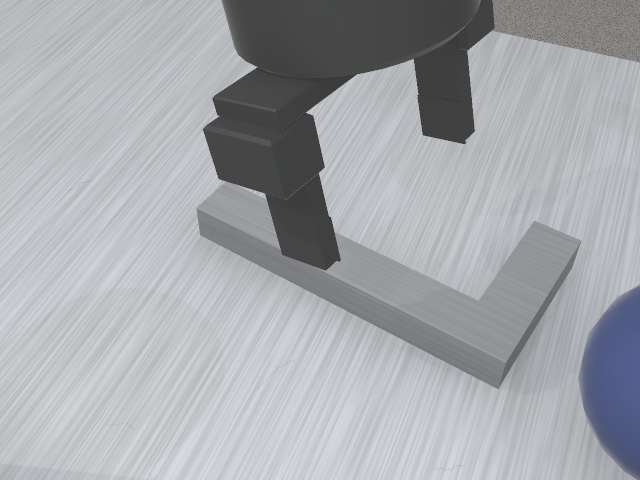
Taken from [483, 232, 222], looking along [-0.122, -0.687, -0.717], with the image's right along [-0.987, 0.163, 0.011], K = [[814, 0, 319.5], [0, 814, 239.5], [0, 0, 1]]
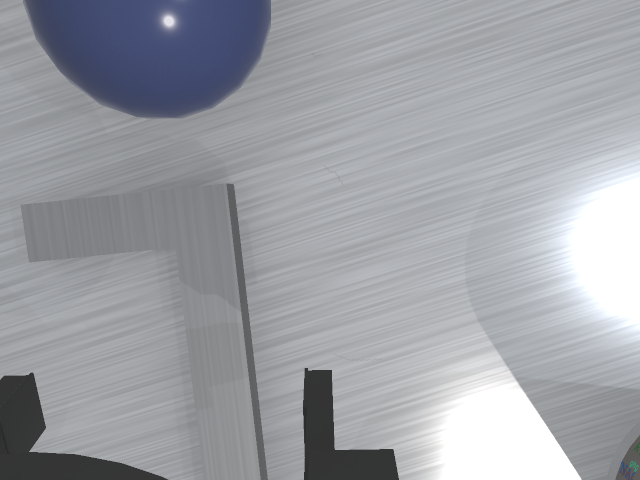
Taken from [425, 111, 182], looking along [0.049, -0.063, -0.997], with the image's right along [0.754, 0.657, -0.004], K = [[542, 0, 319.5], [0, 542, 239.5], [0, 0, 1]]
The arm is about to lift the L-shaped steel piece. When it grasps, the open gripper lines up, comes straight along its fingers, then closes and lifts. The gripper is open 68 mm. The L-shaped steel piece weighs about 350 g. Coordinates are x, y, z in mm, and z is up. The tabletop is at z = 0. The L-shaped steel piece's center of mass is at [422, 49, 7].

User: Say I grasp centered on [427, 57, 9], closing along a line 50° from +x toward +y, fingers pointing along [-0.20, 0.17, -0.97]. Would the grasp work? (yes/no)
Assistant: yes
